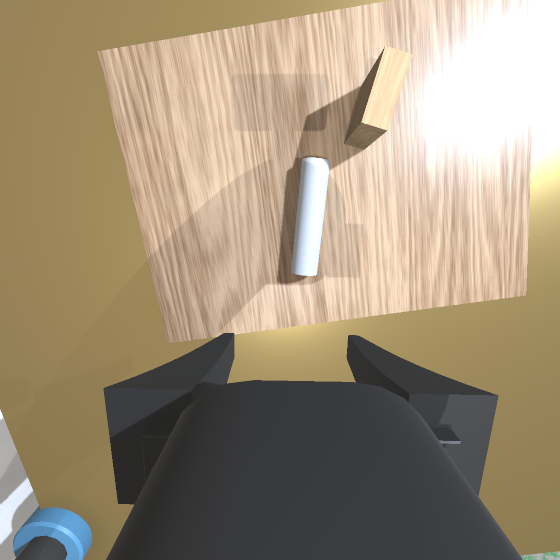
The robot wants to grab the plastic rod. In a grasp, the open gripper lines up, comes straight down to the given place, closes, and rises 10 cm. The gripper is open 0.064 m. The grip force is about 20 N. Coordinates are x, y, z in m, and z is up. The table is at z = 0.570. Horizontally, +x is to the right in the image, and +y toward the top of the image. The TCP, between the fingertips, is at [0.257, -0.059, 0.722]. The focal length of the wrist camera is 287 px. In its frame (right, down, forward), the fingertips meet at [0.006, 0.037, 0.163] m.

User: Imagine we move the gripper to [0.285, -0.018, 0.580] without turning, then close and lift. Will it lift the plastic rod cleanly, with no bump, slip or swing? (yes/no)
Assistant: yes

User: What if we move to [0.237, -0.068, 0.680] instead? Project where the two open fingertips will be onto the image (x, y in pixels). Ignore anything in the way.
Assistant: [215, 331] and [304, 332]

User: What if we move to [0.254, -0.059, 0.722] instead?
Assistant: [229, 344] and [342, 346]

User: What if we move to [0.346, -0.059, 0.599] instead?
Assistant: [344, 290] and [409, 291]

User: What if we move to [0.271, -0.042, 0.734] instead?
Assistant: [257, 324] and [381, 327]
